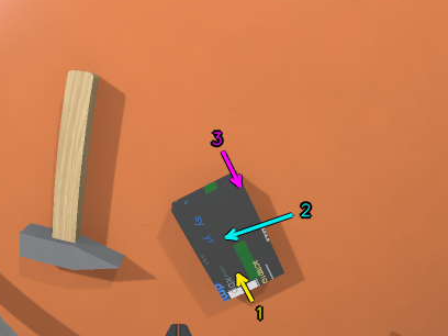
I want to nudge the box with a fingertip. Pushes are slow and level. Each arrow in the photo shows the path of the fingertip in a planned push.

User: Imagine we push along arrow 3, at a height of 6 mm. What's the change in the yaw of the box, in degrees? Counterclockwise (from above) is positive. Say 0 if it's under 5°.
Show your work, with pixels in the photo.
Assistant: The push goes from (223, 152) to (239, 185).
In the photo, it goes mostly down.
The center of mass is at (230, 239).
The push's line passes right of the center of mass.
Pushing down, right of the center of mass, turns it clockwise.
Answer: -7
